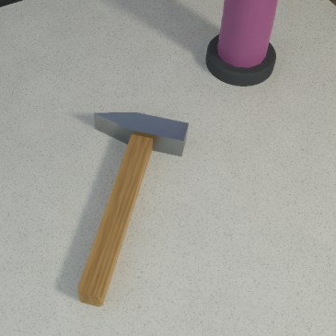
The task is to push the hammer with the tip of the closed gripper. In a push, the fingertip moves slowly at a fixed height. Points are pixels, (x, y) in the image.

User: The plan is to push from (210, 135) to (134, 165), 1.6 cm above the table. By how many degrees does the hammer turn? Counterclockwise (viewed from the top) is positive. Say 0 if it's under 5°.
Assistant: -38
